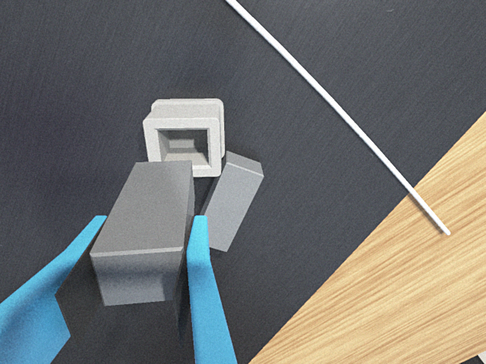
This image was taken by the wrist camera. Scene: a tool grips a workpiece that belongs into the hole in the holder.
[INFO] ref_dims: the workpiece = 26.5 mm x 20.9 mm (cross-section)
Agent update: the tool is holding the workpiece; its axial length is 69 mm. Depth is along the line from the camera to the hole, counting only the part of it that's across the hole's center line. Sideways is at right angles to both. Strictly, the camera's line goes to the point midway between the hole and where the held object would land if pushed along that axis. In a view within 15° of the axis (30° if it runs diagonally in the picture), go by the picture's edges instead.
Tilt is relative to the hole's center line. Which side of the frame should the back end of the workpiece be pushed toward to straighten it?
Left

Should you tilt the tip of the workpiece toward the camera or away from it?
toward

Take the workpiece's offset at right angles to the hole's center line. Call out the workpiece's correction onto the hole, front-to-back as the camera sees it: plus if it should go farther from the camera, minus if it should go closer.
-8 mm

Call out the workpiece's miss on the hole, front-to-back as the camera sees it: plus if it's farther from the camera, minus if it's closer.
+8 mm

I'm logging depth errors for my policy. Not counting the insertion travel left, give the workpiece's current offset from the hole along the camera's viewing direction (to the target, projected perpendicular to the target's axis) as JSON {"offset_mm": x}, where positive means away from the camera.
{"offset_mm": 8}

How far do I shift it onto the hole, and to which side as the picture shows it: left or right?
3 mm to the right
